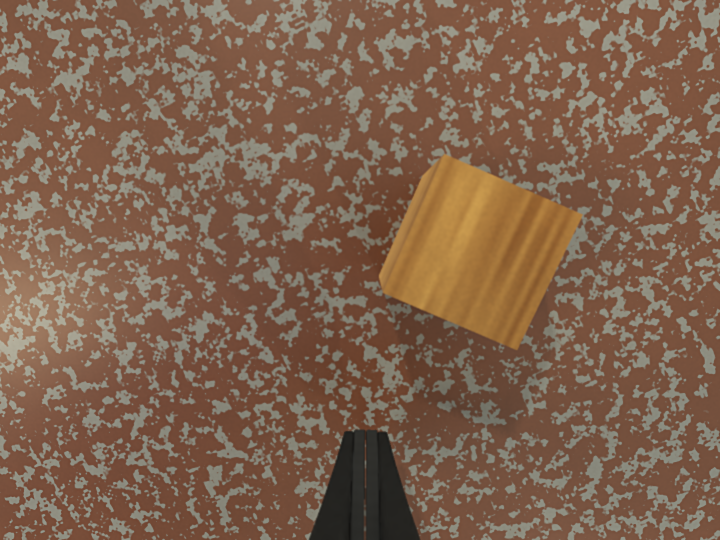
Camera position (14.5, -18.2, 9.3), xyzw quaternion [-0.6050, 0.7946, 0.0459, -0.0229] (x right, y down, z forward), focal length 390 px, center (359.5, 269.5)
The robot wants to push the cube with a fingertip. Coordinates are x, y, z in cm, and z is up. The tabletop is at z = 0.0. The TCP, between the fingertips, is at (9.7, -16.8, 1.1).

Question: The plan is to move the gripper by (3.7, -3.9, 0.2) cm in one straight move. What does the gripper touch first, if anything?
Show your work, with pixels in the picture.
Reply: Path of the gripper's tip: (365, 457) to (501, 252)
Height above the table: 1.1 cm to 1.3 cm
After 3.0 cm, a finger hits the cube at (462, 317).
Answer: The cube
